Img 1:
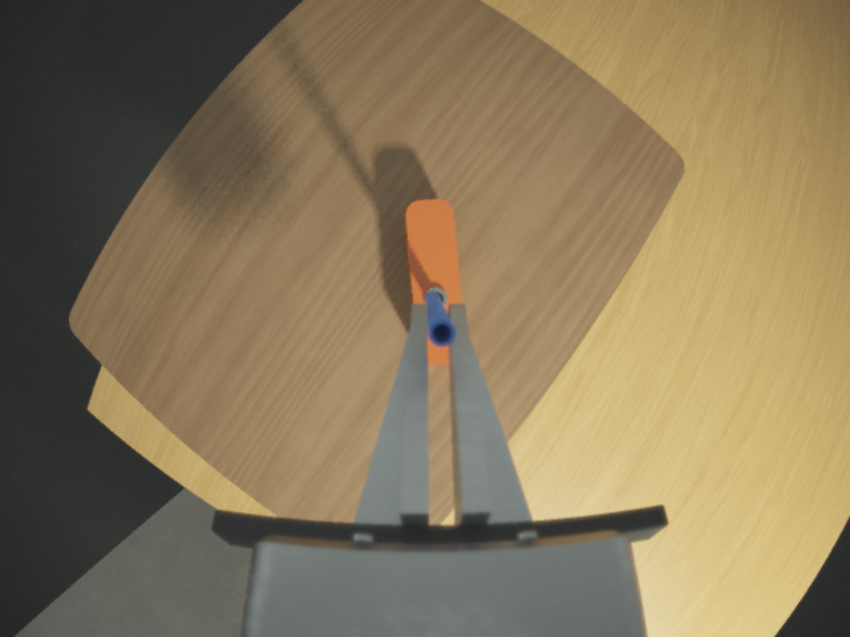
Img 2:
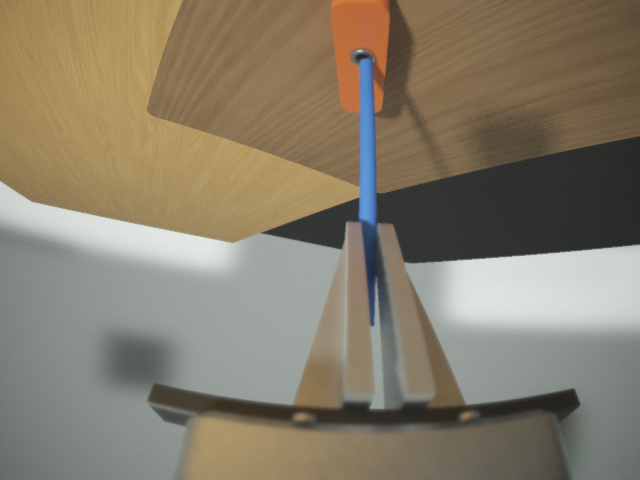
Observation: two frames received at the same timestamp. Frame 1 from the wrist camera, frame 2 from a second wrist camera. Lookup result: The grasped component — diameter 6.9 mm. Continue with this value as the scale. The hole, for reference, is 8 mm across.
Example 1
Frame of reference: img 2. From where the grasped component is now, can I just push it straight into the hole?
No. Swing the grasped component's tail end 3.6° to the left and 5.5° away from the viewer, pivoting on its leading end. Shift the grasped component 2.2 mm to the left and 0.7 mm toward the viewer. Then push it straight in.
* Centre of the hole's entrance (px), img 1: (436, 298)
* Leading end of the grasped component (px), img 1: (432, 297)
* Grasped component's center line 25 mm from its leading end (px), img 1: (433, 301)
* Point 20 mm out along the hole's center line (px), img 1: (439, 297)
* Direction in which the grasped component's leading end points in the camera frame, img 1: [0.00, -0.12, 0.99]
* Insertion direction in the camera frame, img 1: [-0.06, -0.02, 1.00]
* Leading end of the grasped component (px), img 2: (366, 63)
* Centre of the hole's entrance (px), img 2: (362, 59)
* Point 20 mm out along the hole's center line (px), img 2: (360, 87)
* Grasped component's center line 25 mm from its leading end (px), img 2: (367, 98)
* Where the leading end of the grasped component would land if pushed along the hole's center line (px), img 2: (366, 60)
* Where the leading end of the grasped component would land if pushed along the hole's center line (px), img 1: (432, 297)
